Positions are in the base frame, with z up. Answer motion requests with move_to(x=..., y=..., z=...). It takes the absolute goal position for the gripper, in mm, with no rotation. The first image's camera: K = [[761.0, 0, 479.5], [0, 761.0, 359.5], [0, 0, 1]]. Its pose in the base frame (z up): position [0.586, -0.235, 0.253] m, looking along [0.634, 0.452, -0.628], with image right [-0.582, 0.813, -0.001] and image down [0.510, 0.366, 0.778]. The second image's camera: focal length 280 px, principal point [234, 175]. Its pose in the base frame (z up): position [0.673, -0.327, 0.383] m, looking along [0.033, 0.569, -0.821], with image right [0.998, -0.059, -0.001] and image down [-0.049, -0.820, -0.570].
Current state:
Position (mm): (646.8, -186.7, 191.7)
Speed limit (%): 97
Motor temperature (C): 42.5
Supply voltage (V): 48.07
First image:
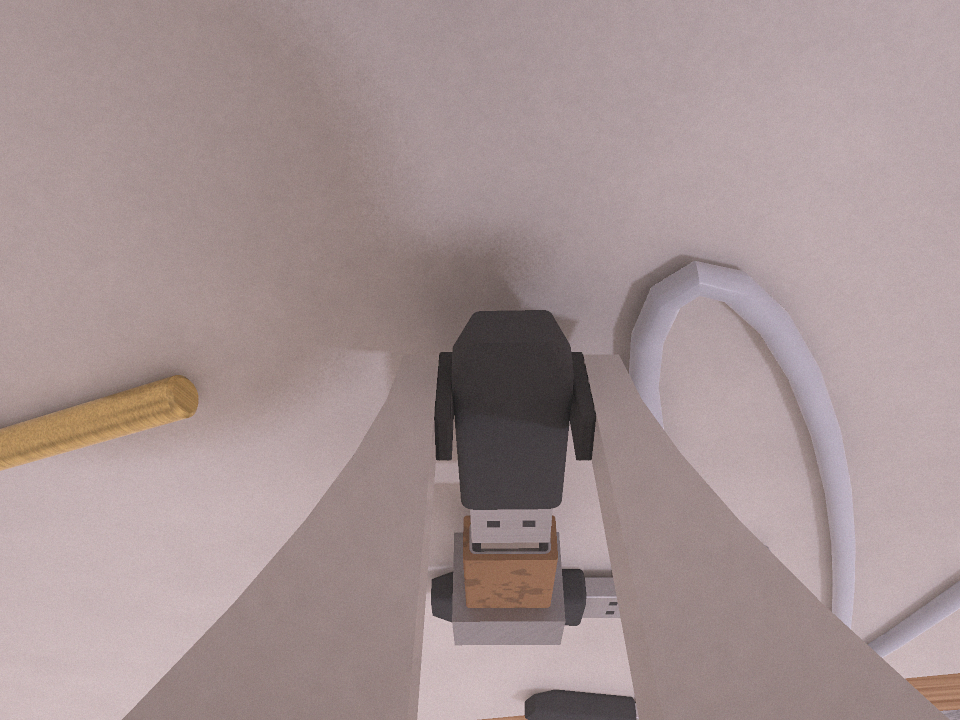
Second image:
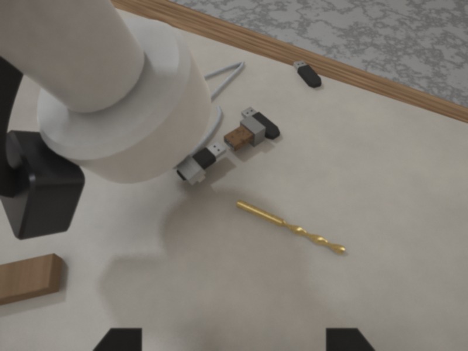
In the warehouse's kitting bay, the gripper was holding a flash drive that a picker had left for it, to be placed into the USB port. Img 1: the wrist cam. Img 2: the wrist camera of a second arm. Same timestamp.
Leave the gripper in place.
move_to(x=646.8, y=-186.7, z=191.7)
